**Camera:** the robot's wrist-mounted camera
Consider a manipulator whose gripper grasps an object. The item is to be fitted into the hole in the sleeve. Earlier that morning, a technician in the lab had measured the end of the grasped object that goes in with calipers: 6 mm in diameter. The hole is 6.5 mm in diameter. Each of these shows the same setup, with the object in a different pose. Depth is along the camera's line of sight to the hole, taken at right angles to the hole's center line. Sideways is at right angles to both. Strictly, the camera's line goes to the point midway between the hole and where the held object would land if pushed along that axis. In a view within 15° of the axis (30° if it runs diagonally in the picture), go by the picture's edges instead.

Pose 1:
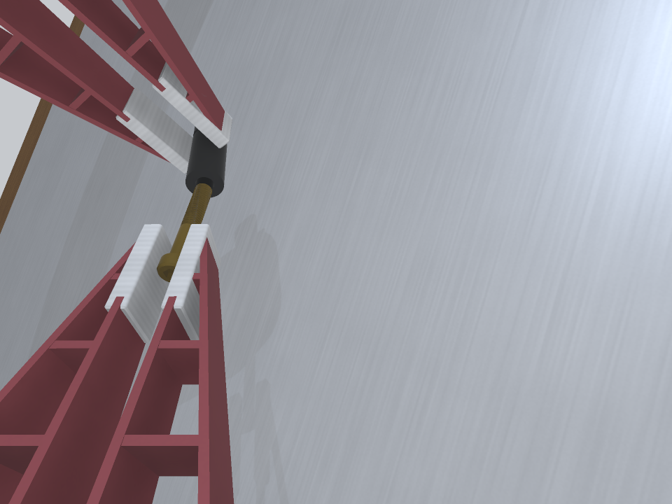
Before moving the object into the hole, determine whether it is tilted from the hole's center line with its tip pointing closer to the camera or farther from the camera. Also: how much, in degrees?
Farther, 1 degree

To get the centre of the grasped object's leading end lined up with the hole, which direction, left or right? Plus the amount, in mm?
Right, 0.1 mm
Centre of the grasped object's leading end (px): x=203, y=189
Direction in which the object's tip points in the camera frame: [0.00, -0.73, 0.68]

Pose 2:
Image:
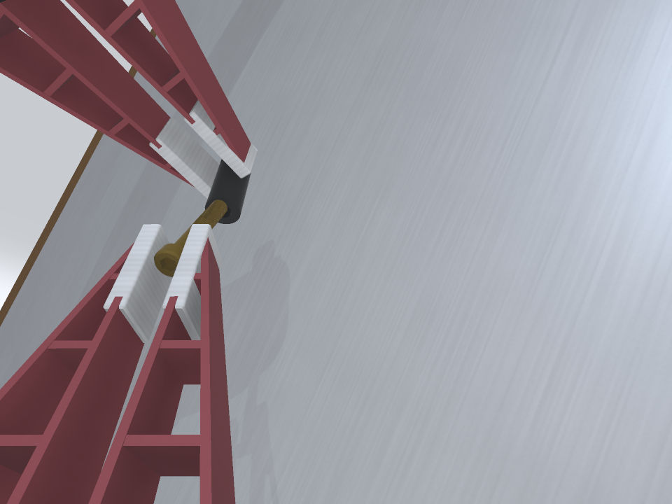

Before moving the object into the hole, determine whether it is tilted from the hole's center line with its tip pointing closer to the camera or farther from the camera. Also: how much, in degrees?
Farther, 12 degrees

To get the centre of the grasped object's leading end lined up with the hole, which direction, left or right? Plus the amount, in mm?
Right, 1.5 mm
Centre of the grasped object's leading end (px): x=219, y=206
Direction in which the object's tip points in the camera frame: [0.12, -0.52, 0.85]

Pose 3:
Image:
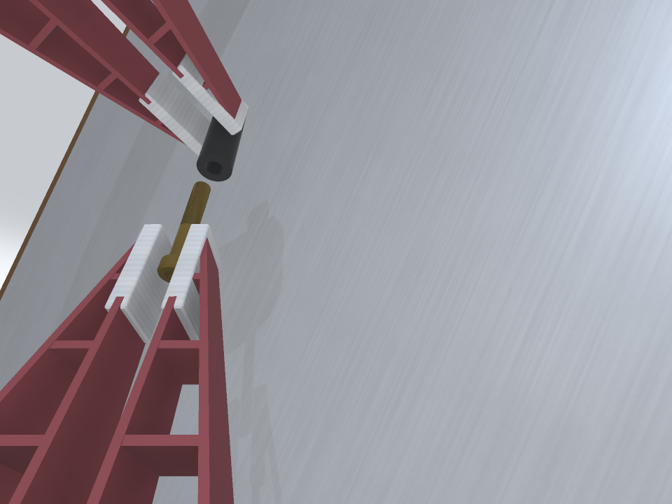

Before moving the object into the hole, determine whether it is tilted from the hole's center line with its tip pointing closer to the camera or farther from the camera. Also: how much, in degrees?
Farther, 2 degrees

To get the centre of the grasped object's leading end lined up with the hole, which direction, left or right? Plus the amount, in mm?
Right, 2.0 mm
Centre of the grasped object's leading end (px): x=202, y=187
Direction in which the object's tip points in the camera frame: [-0.01, -0.76, 0.66]

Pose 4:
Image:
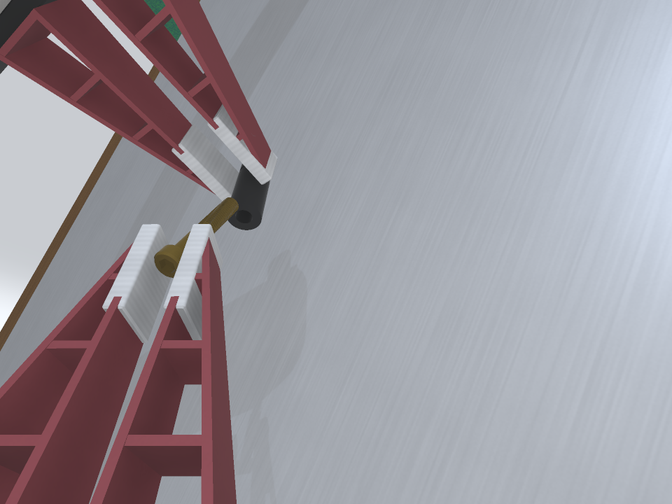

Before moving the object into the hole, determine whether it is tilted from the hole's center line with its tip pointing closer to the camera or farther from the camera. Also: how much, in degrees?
Farther, 4 degrees

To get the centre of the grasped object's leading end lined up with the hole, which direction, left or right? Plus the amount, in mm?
Right, 5.6 mm
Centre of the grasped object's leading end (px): x=231, y=204
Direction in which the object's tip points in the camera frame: [0.25, -0.54, 0.80]

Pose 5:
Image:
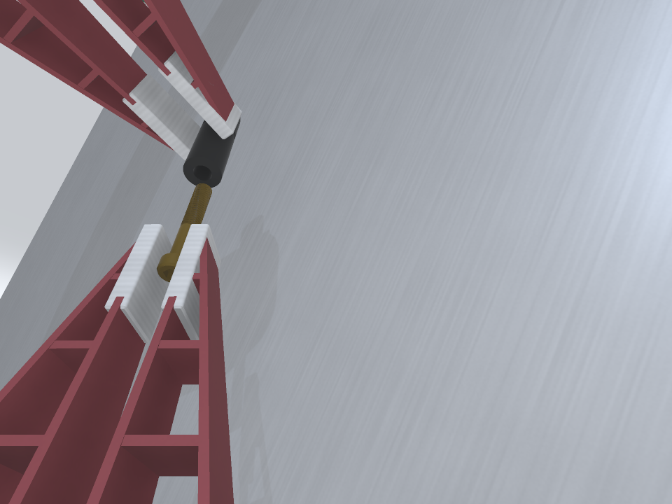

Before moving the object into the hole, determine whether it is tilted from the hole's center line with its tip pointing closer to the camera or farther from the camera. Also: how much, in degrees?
0 degrees

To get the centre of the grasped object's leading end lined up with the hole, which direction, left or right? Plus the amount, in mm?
Left, 2.4 mm
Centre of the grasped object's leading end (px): x=203, y=189
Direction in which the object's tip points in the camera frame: [0.00, -0.73, 0.68]

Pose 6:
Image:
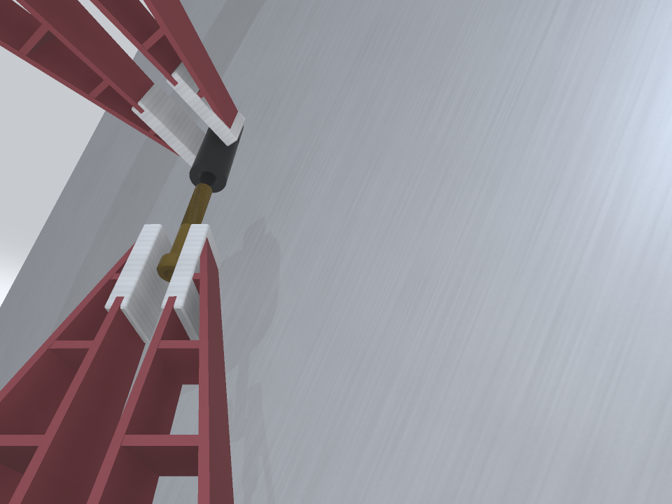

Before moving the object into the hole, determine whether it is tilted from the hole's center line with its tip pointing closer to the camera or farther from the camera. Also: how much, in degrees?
0 degrees

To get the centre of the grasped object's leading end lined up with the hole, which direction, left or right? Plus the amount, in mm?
0.0 mm
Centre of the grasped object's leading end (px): x=203, y=189
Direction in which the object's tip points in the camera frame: [0.00, -0.73, 0.68]

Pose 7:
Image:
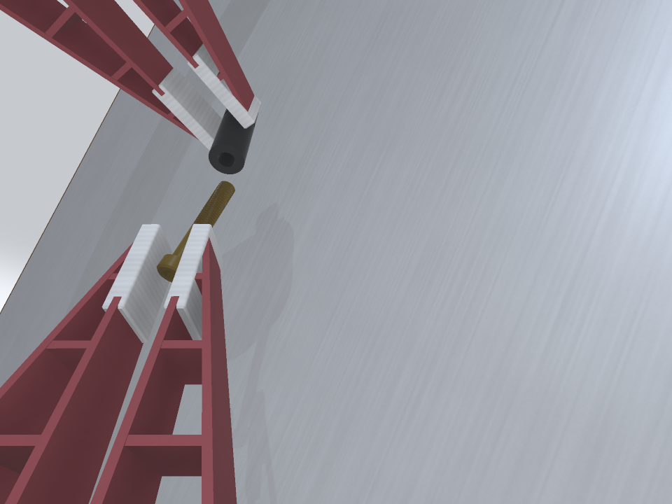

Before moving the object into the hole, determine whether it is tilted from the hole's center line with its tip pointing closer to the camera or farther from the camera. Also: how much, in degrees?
Closer, 10 degrees

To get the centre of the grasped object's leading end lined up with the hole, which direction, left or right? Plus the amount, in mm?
Left, 3.2 mm
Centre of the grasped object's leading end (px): x=227, y=186
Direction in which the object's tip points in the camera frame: [0.25, -0.75, 0.61]

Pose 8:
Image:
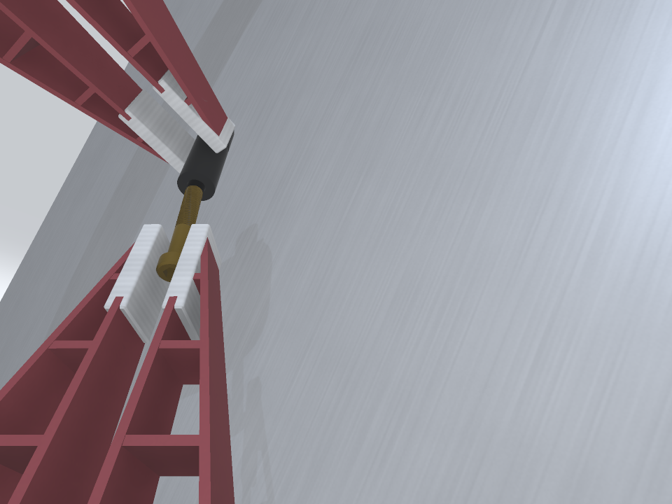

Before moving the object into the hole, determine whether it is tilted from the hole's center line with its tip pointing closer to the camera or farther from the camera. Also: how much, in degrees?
Farther, 4 degrees
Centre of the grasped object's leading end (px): x=194, y=191
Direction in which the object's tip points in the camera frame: [-0.09, -0.70, 0.70]
